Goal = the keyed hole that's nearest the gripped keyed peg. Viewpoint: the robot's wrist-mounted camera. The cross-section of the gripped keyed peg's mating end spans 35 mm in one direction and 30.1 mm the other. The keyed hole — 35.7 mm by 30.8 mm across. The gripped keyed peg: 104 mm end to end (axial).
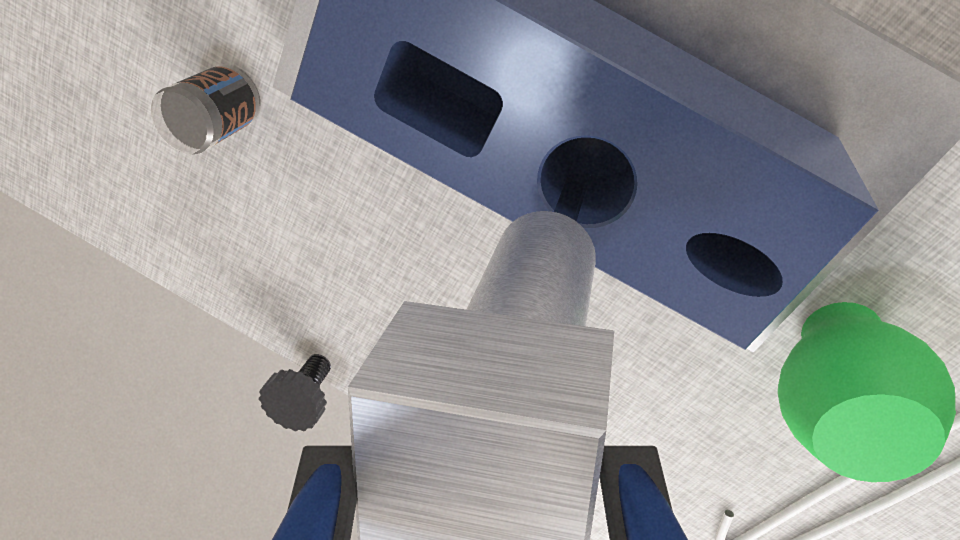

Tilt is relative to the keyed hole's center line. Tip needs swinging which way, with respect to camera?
Toward the camera.
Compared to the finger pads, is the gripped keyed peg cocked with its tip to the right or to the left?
right
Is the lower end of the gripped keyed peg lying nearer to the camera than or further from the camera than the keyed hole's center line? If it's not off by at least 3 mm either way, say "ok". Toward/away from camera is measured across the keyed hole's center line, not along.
further
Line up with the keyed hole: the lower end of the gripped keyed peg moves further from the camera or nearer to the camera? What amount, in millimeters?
nearer, 14 mm
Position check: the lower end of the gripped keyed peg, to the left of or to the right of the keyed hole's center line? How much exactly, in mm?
left, 5 mm
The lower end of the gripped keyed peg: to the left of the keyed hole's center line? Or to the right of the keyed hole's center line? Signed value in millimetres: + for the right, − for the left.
-5
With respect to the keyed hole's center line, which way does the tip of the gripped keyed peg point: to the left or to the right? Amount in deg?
left, 1°
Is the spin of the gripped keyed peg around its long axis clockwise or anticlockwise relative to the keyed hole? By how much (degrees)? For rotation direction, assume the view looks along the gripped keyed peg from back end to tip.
anticlockwise, 24°
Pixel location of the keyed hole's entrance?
(586, 183)
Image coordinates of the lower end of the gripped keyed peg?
(545, 257)
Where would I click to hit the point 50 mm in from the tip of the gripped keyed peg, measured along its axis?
(519, 343)
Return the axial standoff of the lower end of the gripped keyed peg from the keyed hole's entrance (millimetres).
29 mm
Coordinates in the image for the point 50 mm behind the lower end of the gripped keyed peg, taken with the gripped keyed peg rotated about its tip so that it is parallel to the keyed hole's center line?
(510, 355)
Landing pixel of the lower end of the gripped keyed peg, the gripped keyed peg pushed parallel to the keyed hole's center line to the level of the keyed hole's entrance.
(560, 216)
